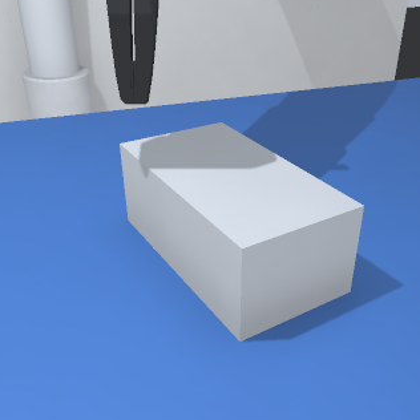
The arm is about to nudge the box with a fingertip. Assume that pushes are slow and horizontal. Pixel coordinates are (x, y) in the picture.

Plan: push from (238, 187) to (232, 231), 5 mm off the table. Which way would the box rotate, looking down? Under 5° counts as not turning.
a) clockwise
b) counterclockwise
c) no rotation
b
